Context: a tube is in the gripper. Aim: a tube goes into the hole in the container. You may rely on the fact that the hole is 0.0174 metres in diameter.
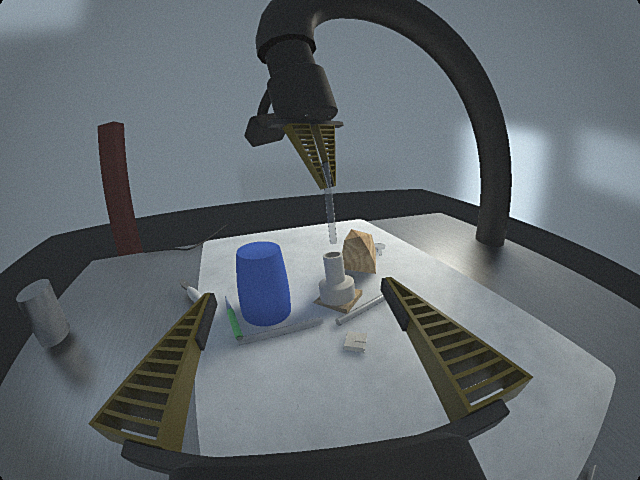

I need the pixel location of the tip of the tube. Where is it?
(333, 243)
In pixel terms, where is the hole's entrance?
(332, 254)
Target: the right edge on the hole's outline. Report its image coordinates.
(340, 253)
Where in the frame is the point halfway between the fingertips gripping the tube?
(328, 187)
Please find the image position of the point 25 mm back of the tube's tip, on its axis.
(331, 221)
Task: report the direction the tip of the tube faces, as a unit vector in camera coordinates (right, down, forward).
[0.11, 0.96, 0.27]
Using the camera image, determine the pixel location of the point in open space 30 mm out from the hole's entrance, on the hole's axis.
(329, 228)
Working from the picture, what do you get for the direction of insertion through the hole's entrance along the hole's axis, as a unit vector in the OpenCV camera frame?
[0.14, 0.95, 0.29]
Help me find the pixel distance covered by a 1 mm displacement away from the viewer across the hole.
0.3
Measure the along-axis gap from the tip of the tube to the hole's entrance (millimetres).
11.9
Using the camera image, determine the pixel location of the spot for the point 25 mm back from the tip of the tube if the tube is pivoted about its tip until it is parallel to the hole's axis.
(330, 221)
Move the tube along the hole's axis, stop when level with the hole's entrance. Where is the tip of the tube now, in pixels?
(334, 253)
